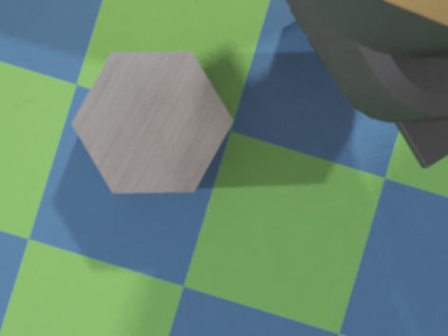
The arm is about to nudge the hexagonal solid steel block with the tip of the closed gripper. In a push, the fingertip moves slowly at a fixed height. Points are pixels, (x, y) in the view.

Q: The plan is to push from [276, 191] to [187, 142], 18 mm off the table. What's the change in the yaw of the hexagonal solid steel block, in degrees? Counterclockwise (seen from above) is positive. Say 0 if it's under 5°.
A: 0
